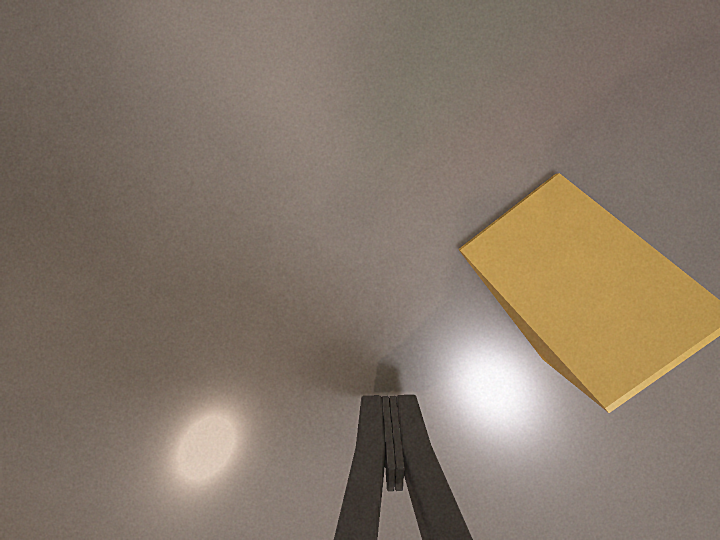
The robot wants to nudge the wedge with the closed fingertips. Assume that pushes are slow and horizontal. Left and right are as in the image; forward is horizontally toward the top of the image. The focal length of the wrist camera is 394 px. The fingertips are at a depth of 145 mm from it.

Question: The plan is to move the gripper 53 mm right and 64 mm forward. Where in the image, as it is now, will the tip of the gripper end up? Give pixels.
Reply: [545, 230]

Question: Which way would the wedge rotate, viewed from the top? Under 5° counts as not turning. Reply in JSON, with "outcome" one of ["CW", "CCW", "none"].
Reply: {"outcome": "CW"}
